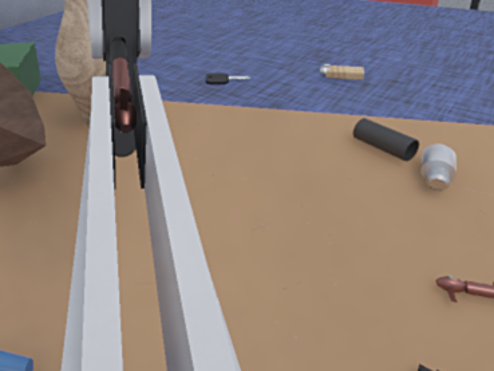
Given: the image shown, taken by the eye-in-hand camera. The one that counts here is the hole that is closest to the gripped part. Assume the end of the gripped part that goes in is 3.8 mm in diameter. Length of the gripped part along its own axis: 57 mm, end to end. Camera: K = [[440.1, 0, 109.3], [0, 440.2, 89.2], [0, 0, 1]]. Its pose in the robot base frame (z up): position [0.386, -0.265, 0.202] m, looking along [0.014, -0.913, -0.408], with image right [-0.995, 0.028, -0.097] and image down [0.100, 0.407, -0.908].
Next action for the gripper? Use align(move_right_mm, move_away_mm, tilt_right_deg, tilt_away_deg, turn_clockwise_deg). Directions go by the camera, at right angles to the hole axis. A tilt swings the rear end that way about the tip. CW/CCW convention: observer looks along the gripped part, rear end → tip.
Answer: align(1.2, 0.9, 1, -8, 0)
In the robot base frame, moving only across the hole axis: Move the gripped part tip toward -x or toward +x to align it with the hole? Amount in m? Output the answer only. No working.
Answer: 0.001 m -x
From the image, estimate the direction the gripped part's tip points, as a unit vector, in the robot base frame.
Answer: [-0.01, -0.99, 0.12]
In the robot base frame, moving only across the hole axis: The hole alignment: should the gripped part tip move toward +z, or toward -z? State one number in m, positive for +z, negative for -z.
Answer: -0.001
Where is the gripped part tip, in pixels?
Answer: (117, 41)
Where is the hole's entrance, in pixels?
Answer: (120, 42)
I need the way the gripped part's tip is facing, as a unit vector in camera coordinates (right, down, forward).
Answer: [-0.03, -0.52, 0.85]
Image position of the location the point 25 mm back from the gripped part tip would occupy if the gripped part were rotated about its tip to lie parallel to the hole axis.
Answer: (120, 62)
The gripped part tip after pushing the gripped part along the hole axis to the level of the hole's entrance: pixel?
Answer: (117, 40)
